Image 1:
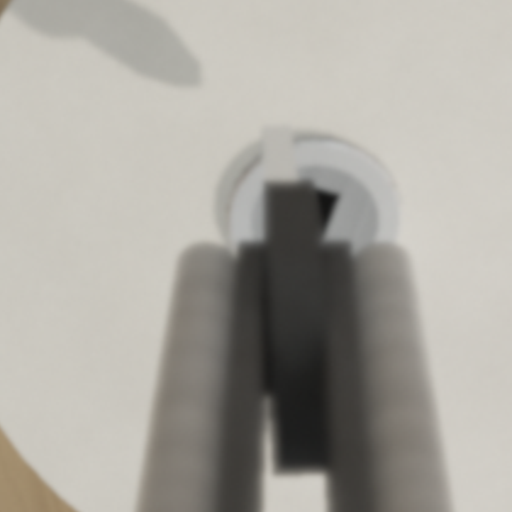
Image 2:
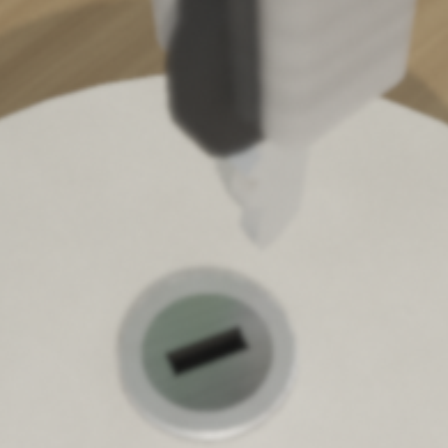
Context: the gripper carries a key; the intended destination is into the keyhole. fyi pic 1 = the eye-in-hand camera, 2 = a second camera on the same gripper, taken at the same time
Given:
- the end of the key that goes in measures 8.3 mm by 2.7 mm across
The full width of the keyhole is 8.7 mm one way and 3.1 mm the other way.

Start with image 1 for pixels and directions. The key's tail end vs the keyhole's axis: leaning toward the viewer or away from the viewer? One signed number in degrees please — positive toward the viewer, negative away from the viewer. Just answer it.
-1

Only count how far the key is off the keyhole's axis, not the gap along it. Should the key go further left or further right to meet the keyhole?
right

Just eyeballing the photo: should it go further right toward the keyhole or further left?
It should go further right.

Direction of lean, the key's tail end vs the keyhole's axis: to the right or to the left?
right

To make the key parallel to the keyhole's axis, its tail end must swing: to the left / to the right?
left

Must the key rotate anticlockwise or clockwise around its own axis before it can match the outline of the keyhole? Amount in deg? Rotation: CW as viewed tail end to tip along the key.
18° clockwise

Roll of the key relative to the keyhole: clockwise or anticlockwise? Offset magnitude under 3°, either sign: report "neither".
anticlockwise

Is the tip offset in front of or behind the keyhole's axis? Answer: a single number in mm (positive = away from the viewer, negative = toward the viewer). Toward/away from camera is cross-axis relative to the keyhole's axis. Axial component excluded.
-11.6
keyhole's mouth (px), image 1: (315, 223)
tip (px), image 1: (275, 151)
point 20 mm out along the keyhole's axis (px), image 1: (321, 322)
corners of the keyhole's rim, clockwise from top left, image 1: (314, 185), (341, 193), (315, 259), (289, 252)
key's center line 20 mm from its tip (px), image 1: (284, 249)
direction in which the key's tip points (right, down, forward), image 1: [-0.05, -0.51, 0.86]
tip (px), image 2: (261, 236)
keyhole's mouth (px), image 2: (207, 351)
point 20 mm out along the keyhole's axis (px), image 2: (202, 251)
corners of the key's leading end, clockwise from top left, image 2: (244, 234), (261, 221), (278, 238), (261, 251)
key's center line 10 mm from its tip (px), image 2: (266, 184)
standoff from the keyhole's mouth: 5.9 mm
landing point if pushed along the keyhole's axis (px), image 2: (260, 264)
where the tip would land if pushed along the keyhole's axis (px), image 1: (275, 128)
